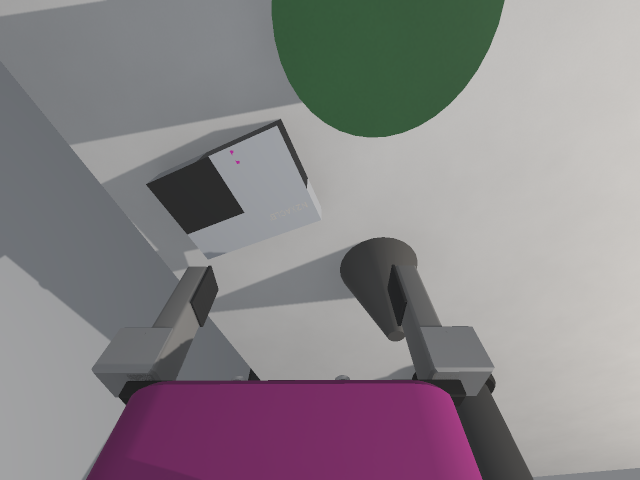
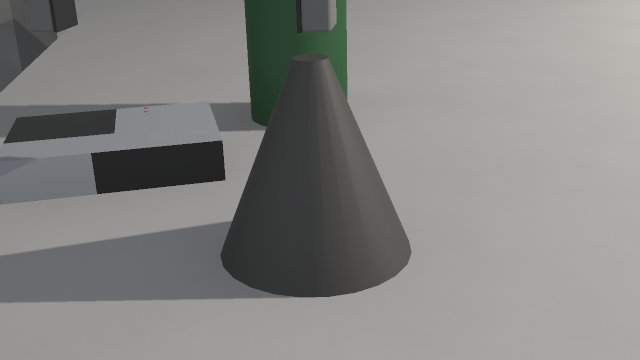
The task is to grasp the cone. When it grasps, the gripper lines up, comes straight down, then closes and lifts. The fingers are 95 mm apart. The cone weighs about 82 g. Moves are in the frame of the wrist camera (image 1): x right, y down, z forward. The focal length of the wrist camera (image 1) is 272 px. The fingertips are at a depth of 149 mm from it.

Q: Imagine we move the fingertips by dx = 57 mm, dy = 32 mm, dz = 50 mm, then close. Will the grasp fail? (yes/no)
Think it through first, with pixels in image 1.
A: Open fingertips: [319, 311] and [449, 310]
Their height above the table: 44 mm
Way in: clear.
The fingers overlap it by 23 mm from their tips.
Width at the pads: 29 mm
Once gripped, the pads press on it about 20° from head-on.
Weight: about 82 g
Center of mass: [382, 285], 2 mm horizontally from the middle of where it's gripped
The pads can hold that.
Answer: no

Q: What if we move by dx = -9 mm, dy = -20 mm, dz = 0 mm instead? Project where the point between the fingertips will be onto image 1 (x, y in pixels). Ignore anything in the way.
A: [286, 241]

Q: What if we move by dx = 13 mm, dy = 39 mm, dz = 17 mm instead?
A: [326, 336]

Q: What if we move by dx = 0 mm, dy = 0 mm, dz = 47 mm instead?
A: [306, 268]
